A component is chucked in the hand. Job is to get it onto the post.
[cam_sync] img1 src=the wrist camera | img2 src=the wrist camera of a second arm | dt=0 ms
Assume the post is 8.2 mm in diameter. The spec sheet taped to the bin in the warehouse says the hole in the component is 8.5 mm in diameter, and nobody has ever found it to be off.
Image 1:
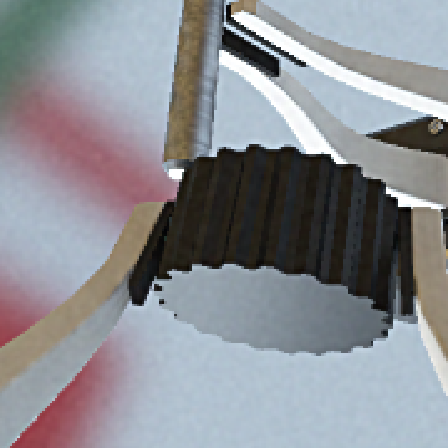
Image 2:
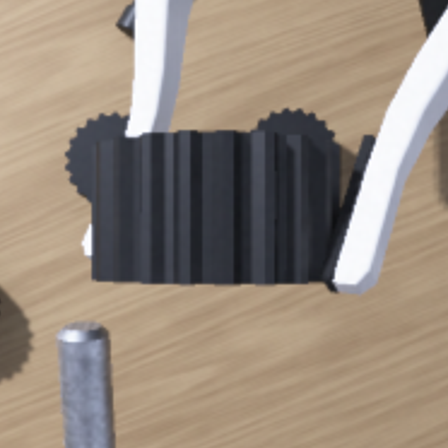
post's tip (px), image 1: (184, 174)
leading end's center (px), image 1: (289, 205)
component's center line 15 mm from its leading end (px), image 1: (275, 291)
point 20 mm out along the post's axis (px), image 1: (174, 286)
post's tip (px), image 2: (82, 326)
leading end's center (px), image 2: (216, 279)
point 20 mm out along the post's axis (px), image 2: (76, 195)
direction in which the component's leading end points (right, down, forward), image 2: [0.00, 1.00, 0.08]
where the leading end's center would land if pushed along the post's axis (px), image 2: (217, 332)
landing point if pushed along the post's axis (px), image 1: (291, 159)
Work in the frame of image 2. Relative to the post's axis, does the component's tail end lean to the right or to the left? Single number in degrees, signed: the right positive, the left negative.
1.8
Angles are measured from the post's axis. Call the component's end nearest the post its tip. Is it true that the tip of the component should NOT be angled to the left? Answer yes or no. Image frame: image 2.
yes
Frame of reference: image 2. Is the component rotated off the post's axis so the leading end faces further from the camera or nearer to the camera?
nearer
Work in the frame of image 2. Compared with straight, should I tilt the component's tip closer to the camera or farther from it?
Farther from the camera.
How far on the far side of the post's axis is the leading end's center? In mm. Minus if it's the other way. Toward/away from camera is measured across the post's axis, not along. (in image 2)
-5.9
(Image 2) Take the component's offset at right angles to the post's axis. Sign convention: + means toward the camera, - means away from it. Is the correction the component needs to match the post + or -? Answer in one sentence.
The correction is -.
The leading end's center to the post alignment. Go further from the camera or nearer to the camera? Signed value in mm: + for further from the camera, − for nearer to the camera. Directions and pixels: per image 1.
11.2
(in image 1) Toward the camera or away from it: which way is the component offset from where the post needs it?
Toward
